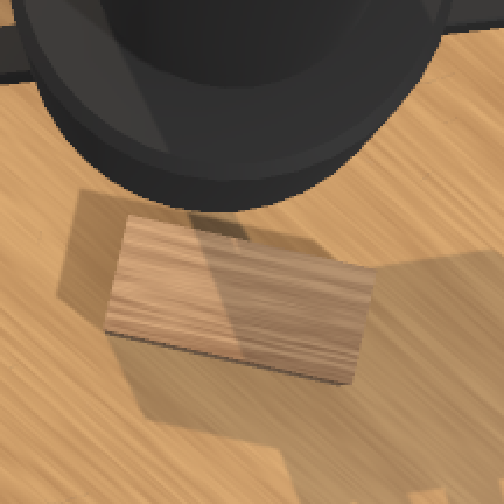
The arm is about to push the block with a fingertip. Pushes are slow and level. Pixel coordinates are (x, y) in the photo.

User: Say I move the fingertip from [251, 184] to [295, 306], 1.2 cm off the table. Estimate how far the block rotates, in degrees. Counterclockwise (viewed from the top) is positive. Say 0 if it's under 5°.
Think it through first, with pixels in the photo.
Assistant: In the photo, it goes mostly down.
The center of mass is at [236, 303].
The push's line passes right of the center of mass.
Pushing down, right of the center of mass, turns it clockwise.
Answer: -26
